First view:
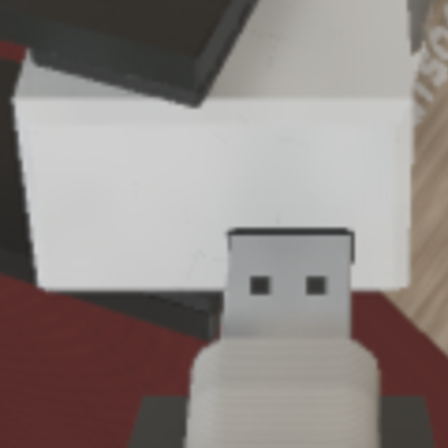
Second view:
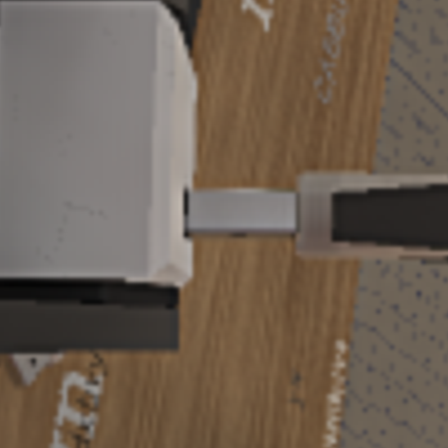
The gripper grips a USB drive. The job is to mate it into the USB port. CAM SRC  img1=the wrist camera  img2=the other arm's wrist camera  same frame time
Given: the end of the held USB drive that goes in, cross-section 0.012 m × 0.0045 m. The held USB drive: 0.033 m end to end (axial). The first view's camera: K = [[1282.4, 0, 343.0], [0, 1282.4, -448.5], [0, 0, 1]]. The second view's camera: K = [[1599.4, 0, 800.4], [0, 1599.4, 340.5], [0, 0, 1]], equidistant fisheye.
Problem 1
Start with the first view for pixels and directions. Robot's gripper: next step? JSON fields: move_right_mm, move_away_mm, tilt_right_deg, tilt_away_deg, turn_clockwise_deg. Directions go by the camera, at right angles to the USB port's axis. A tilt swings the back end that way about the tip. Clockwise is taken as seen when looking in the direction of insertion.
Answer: {"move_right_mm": 0.0, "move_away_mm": 0.0, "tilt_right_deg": 0, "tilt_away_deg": 0, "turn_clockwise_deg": 0}
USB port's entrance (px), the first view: [290, 247]
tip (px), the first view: [290, 248]
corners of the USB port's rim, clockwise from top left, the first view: [226, 228], [354, 228], [354, 265], [228, 265]
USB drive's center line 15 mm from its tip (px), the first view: [284, 399]
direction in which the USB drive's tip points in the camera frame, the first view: [0.00, -0.40, 0.92]
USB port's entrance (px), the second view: [186, 215]
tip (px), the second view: [188, 215]
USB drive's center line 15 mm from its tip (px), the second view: [324, 216]
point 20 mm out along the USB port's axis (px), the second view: [368, 216]
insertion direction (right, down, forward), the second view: [-0.95, 0.00, -0.31]
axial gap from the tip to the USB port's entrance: 0 mm
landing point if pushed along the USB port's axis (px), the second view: [186, 215]
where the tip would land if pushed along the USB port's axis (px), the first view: [290, 247]
